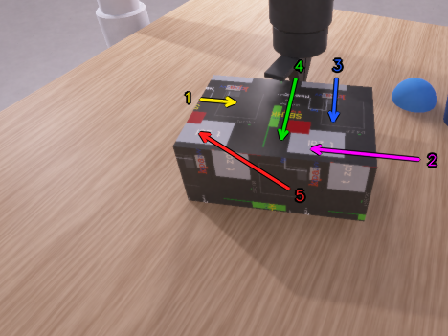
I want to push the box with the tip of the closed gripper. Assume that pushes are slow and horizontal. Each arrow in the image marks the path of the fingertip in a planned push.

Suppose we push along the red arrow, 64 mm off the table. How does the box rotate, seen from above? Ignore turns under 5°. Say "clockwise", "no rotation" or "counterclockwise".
clockwise
